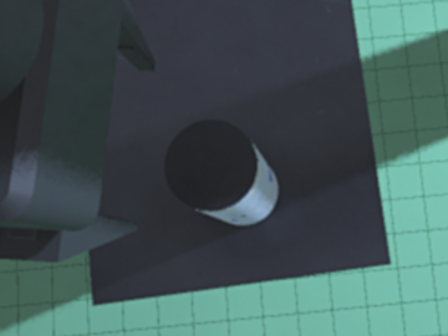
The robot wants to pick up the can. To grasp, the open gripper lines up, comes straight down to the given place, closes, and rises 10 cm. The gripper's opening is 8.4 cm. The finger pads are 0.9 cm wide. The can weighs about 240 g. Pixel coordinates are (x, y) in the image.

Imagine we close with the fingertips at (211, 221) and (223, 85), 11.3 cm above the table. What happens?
It's held firmly, and lifts cleanly.
